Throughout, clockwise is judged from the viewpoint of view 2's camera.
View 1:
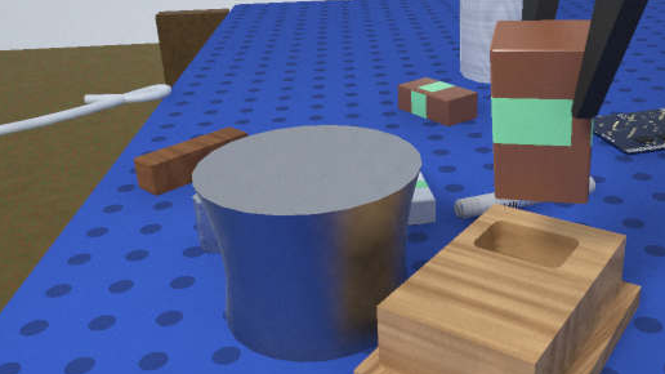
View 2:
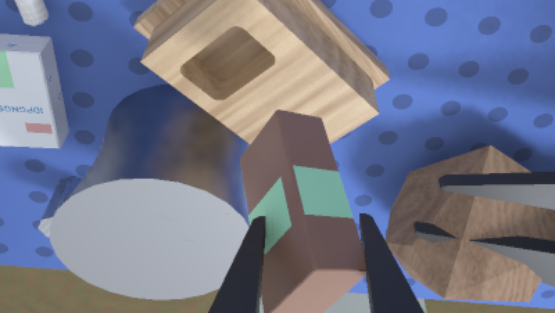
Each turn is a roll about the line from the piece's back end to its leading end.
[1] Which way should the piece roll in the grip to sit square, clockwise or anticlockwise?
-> anticlockwise
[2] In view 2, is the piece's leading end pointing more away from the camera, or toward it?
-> away
